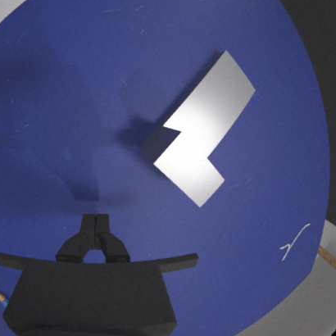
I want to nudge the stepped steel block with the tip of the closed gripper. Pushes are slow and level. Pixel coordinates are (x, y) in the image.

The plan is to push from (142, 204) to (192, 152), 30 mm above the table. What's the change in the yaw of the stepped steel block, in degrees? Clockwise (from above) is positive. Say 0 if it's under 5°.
0
